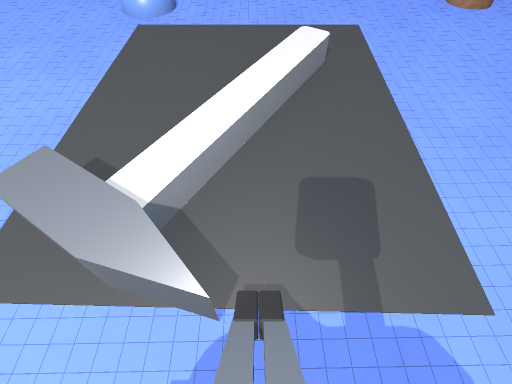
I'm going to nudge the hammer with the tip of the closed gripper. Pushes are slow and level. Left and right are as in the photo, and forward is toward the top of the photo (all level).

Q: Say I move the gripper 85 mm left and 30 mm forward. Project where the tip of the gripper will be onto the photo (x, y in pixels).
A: (87, 237)

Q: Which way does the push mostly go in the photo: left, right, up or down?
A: left

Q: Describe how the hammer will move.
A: It slides, and turns clockwise by about 40° (seen from above).
